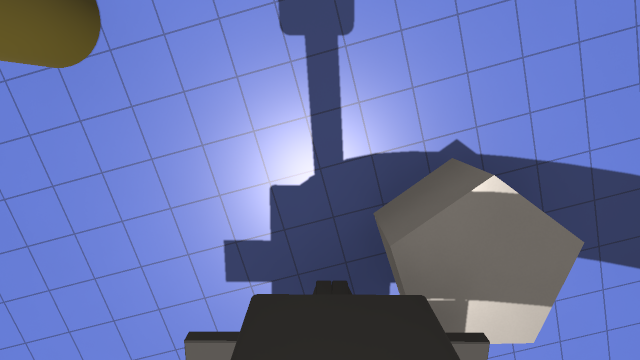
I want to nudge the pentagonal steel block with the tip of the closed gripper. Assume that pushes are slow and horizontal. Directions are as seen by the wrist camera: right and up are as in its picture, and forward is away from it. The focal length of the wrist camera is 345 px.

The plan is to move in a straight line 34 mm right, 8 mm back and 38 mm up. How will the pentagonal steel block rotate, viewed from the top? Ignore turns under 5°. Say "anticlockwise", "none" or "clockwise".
clockwise

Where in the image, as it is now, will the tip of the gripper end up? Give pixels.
(403, 219)

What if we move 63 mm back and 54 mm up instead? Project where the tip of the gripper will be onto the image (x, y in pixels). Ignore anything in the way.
(338, 192)
